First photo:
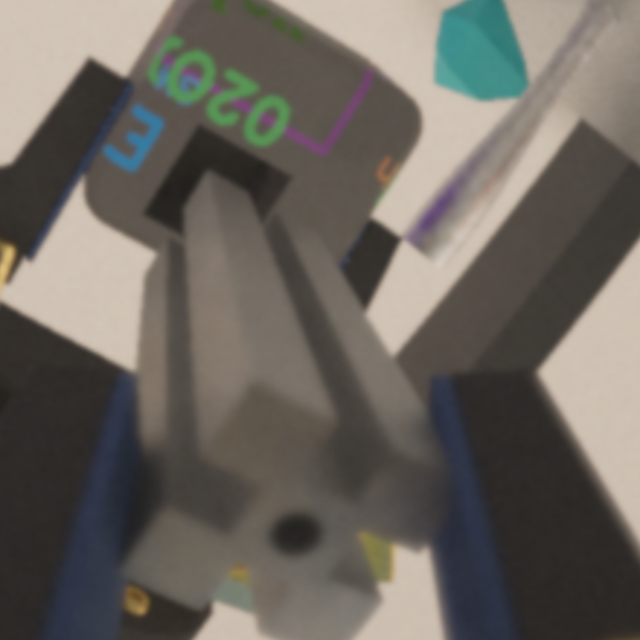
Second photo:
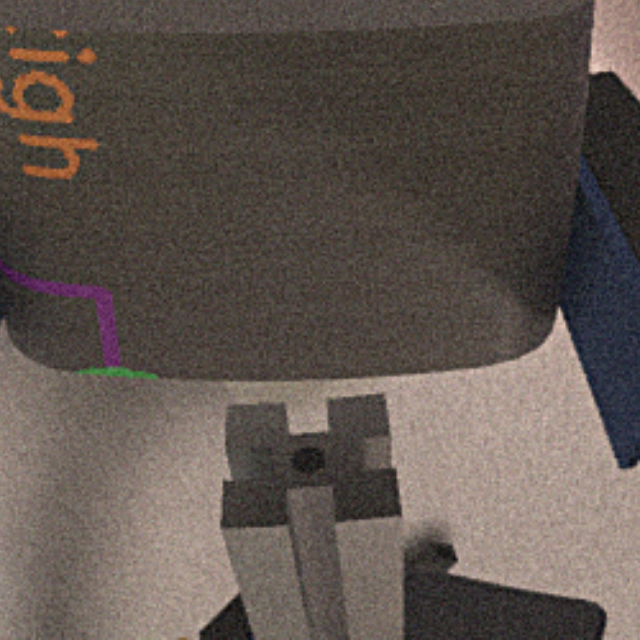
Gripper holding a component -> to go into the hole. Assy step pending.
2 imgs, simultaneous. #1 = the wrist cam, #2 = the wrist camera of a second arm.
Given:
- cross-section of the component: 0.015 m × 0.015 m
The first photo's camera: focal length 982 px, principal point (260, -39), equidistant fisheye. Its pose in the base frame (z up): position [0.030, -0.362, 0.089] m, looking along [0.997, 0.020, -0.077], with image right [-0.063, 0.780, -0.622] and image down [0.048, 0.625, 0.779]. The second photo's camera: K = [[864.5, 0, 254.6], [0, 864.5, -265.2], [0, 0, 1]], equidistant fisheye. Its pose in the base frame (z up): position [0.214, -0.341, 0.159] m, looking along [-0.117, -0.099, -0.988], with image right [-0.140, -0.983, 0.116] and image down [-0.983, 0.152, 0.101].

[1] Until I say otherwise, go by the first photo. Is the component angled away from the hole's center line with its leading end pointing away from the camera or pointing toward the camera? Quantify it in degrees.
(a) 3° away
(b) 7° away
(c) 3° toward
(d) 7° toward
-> b
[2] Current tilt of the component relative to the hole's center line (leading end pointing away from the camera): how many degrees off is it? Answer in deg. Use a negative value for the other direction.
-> 7
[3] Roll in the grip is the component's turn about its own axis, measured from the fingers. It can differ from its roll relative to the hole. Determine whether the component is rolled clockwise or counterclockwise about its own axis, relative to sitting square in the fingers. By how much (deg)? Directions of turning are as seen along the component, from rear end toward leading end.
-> Clockwise, 31°
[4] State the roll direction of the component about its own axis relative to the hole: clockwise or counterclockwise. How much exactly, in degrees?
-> 0°
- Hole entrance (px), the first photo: (217, 196)
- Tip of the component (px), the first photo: (229, 253)
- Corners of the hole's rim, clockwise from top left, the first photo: (198, 123), (293, 176), (235, 264), (141, 214)
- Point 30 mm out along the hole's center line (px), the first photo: (236, 283)
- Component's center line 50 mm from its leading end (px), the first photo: (272, 435)
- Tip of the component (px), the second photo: (308, 459)
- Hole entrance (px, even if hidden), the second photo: (310, 290)
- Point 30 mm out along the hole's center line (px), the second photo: (307, 513)
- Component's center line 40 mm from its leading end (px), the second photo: (332, 624)
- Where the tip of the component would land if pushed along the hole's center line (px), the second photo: (310, 290)
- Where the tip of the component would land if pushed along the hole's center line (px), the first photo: (217, 196)
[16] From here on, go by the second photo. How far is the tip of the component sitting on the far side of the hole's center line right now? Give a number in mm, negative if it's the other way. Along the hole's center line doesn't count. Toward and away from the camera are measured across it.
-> 0
